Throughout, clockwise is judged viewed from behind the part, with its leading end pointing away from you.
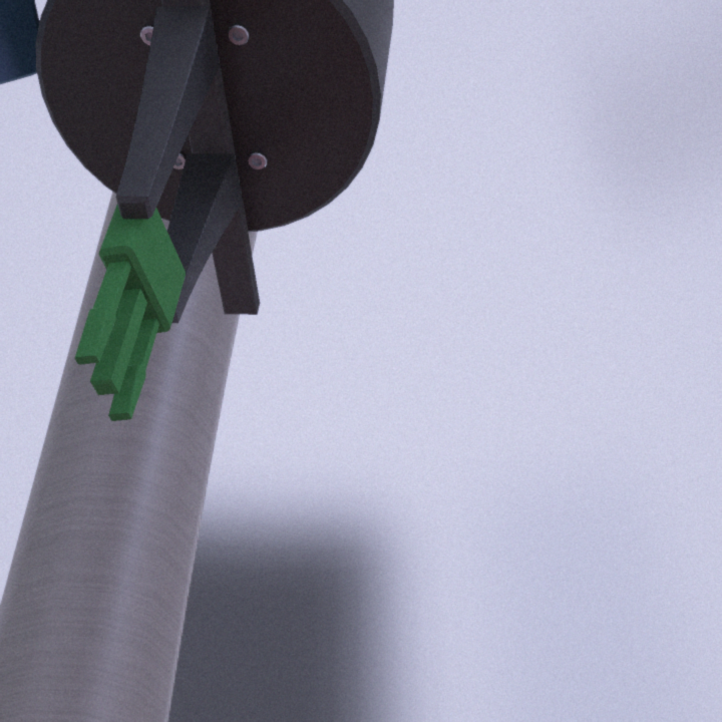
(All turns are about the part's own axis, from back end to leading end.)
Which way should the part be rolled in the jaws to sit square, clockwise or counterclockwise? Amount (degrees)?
counterclockwise, 9°
